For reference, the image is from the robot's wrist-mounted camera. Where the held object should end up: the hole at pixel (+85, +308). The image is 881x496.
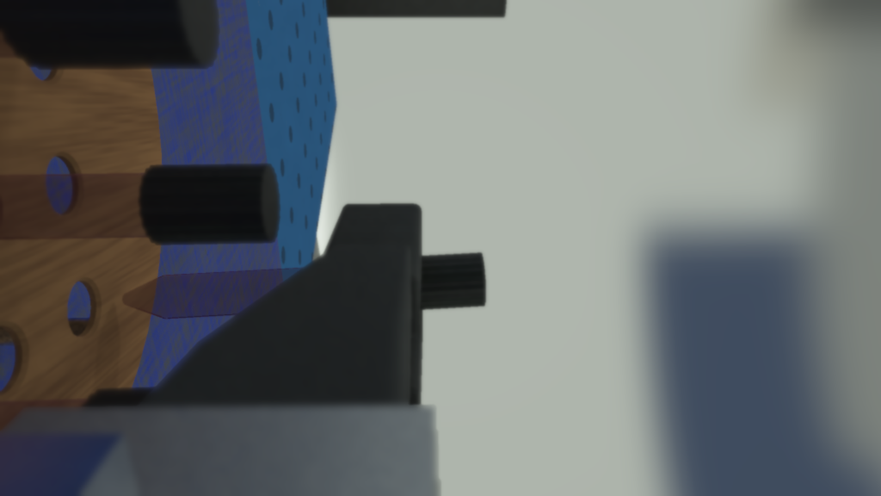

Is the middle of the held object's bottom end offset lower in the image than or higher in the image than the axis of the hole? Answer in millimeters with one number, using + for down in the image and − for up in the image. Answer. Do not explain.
-1.5
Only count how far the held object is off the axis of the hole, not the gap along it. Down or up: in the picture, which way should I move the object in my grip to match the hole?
down
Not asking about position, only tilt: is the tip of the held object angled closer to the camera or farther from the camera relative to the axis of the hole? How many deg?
1° farther
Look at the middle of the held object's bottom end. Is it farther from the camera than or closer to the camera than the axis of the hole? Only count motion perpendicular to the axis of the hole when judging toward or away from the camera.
farther
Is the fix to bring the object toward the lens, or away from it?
Toward the lens, 9.7 mm.
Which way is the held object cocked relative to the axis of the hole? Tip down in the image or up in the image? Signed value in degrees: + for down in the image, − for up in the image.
2
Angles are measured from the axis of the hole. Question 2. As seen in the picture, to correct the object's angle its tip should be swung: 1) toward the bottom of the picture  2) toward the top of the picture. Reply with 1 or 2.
2
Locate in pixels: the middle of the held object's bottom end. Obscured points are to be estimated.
(125, 299)
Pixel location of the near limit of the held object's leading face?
(122, 299)
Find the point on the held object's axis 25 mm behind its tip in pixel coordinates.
(262, 291)
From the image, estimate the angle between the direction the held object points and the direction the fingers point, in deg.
92
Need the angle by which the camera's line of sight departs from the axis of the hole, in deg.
62
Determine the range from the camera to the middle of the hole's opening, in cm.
11.7 cm
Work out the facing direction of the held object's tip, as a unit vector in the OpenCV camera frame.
[-1.00, 0.05, -0.04]
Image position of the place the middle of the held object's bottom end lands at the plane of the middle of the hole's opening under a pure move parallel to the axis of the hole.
(114, 299)
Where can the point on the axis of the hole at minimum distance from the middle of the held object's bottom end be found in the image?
(97, 308)
